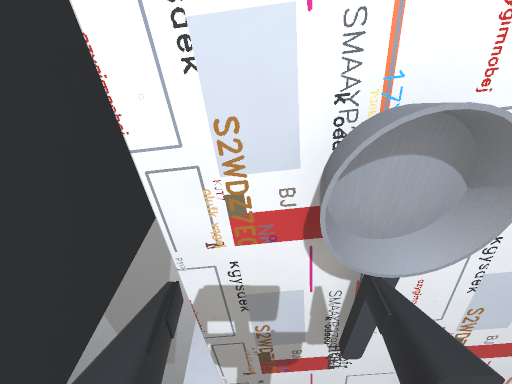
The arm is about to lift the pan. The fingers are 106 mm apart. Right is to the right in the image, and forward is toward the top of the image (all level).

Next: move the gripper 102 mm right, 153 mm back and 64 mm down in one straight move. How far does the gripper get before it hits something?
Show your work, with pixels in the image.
Path of the gripper's tip: (274, 288) to (357, 329)
Height above the table: 81 mm to 17 mm
Nothing is in the way.
Answer: All the way

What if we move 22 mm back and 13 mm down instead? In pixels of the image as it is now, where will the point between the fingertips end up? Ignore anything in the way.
(272, 293)

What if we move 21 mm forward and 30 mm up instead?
(281, 313)
